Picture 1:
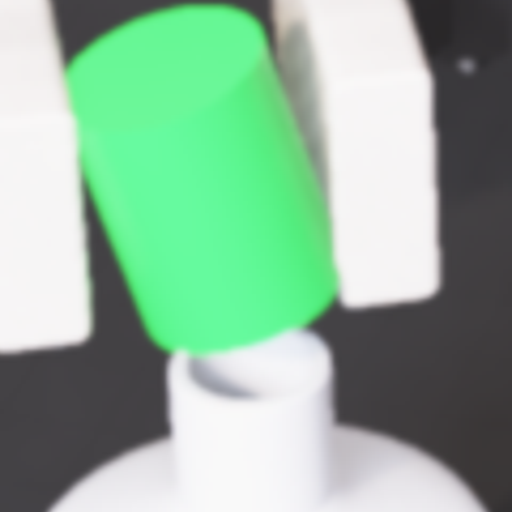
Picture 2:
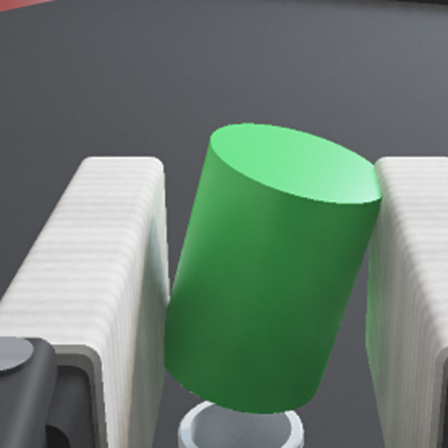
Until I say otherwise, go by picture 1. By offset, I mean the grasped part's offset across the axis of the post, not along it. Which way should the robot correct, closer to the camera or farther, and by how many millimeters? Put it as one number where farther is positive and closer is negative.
+0.8 mm
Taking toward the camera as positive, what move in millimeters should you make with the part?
-0.8 mm
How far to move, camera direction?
0.8 mm away from the camera.
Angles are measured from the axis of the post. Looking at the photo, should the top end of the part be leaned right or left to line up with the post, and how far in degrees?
Right, 15°
